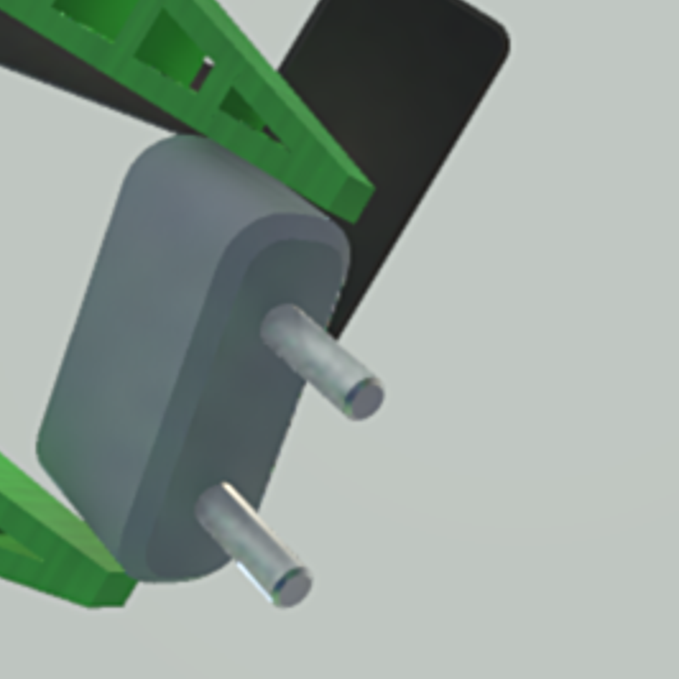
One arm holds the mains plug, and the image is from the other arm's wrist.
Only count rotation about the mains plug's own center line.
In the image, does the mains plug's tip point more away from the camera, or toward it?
Toward

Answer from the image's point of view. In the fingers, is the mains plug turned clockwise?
No

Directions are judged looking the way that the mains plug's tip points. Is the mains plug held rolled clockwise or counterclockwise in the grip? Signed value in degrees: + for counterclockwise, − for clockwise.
-16.2

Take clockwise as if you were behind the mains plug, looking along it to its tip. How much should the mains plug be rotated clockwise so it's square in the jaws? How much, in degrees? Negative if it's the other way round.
-16.2
